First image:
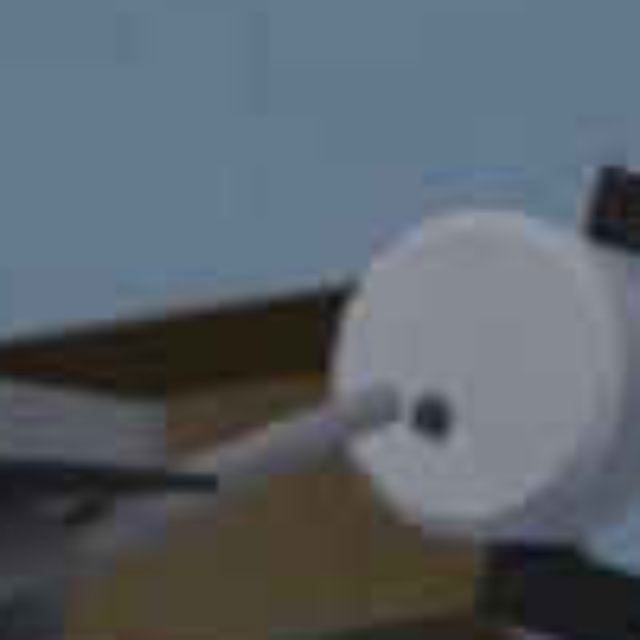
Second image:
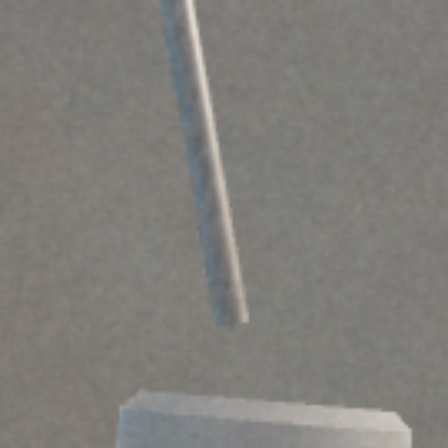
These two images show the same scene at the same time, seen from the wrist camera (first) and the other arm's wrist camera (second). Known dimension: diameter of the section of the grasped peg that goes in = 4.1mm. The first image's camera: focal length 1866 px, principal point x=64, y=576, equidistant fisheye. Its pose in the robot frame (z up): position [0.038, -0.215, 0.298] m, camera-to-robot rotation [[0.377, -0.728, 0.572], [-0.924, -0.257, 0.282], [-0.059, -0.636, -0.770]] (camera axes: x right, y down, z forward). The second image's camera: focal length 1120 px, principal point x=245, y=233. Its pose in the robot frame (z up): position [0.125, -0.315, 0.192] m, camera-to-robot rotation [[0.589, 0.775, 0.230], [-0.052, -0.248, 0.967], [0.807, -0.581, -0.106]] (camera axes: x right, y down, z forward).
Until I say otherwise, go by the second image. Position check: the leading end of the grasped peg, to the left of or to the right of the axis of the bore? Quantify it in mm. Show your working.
Tip at x=233, y=328, bore at x=218, y=397
Gap along the axis ≈ 8.3 mm
Pushed straight in, it lands at x=227, y=397
Its miss has a component of 8.6 px to the right
Scale that way ≈ 8.55 px/mm
Offset = 8.6 / 8.55 = 1.0 mm
=> 1.0 mm right
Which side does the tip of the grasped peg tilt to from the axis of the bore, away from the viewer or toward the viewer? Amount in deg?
7° away
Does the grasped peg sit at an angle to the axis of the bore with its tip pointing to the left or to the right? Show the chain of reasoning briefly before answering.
Tip at x=233, y=328
30 mm back along its center line: x=190, y=81
If it were straight, that would be at x=254, y=85
The difference has a component of 63.3 px to the left
At about 8.29 px/mm, that's 63.3 / 8.29 = 7.6 mm
Its rear end leans asin(7.6 / 30) = 15° that way, so its tip points to the right
=> Right
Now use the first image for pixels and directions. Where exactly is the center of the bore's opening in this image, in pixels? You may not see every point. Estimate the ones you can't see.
x=430, y=419
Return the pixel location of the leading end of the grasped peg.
x=388, y=401
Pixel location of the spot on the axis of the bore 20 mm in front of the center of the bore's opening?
x=324, y=404
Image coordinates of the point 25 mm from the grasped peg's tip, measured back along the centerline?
x=251, y=460
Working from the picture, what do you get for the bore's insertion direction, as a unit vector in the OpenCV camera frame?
[0.65, 0.00, 0.76]
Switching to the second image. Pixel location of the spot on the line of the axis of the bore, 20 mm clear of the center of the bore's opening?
x=233, y=229
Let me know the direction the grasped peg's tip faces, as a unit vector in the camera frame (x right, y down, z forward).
[0.17, 0.98, -0.03]
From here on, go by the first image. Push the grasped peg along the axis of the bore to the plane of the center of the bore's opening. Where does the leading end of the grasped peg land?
x=429, y=408
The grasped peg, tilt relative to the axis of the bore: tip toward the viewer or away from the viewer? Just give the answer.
Away
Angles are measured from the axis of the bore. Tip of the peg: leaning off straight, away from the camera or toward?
Away
